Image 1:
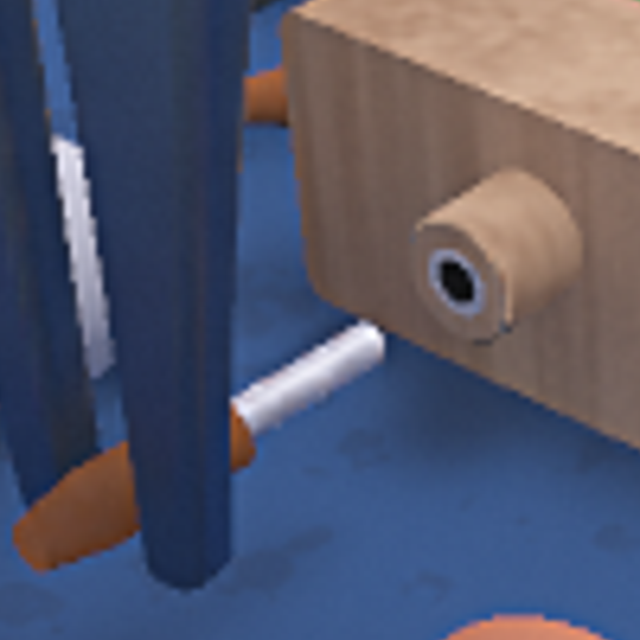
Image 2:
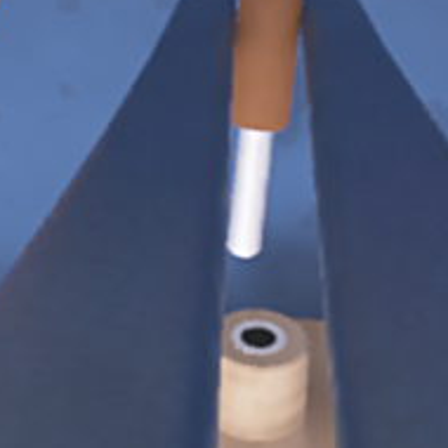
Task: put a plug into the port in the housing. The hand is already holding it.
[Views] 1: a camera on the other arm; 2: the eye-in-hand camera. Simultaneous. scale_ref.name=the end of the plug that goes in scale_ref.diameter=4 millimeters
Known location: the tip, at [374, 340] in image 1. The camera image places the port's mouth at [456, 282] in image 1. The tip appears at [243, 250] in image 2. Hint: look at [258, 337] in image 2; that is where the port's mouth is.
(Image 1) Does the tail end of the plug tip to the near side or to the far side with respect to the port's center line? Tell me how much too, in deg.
2° to the far side
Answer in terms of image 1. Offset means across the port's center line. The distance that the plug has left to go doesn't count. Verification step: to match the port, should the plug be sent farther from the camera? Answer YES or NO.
YES
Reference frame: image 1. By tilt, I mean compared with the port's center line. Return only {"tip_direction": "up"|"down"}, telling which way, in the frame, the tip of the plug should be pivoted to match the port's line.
{"tip_direction": "up"}
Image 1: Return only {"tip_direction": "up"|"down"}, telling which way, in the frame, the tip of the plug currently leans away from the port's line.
{"tip_direction": "down"}
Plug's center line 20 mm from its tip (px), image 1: [209, 440]
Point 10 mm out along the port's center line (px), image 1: [384, 330]
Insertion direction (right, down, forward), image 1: [0.63, -0.54, 0.56]
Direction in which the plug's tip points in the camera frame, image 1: [0.68, -0.51, 0.53]
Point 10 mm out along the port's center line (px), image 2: [261, 269]
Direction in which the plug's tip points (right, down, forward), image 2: [-0.07, 0.94, 0.32]
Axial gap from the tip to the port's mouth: 13.8 mm
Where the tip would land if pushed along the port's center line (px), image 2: [239, 346]
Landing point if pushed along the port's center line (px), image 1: [475, 273]
